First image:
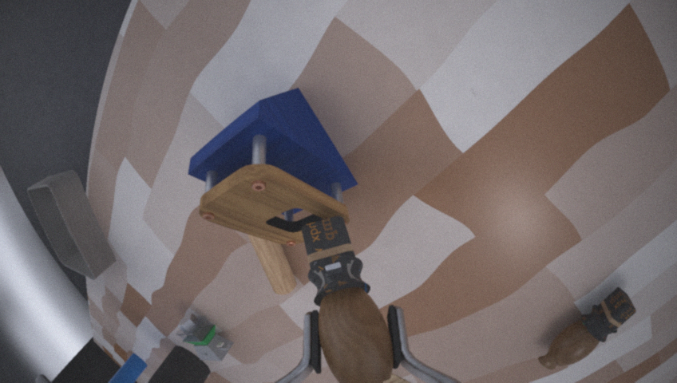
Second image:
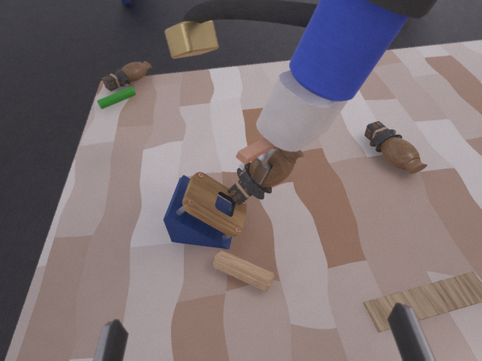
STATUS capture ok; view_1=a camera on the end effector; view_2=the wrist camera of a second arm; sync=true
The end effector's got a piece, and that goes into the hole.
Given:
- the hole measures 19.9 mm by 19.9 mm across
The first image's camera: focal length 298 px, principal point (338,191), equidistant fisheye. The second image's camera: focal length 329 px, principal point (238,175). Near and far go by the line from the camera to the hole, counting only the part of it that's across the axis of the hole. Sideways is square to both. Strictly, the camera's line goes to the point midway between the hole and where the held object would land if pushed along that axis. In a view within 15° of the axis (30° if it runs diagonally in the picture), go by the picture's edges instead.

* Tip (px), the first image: (324,229)
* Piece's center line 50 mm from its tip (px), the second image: (274,163)
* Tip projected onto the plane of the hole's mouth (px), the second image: (233,198)
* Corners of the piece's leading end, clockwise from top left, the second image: (226,191), (235,185), (246,199), (238,205)
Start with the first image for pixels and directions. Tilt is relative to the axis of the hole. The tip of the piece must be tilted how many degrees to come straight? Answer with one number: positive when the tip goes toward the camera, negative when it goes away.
+5°
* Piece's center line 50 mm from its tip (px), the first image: (357,347)
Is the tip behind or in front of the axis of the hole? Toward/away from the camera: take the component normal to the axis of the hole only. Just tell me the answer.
In front
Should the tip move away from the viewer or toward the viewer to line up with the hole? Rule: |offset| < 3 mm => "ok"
ok
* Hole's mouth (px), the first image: (294,221)
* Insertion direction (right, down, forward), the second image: [-0.60, 0.46, 0.66]
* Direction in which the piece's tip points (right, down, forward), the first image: [-0.26, -0.80, 0.55]
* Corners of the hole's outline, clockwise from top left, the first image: (262,222), (296,206), (326,220), (293,233)
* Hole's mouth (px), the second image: (225,204)
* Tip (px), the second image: (236,195)
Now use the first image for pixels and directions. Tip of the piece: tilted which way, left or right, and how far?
7° to the left
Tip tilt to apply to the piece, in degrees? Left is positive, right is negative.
-7°
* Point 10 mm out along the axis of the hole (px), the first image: (296,243)
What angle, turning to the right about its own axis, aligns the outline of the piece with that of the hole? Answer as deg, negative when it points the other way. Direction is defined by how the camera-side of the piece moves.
-31
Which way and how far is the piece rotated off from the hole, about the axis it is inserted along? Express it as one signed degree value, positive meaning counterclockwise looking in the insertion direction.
-31°
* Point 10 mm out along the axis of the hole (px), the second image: (232,199)
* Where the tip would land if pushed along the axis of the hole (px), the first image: (322,216)
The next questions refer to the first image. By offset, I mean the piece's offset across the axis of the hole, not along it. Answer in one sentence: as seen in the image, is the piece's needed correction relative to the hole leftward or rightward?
Its needed correction is leftward.
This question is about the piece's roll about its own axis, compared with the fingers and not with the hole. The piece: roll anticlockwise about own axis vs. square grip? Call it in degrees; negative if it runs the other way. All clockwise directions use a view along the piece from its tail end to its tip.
2
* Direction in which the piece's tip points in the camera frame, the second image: [-0.62, 0.56, 0.55]
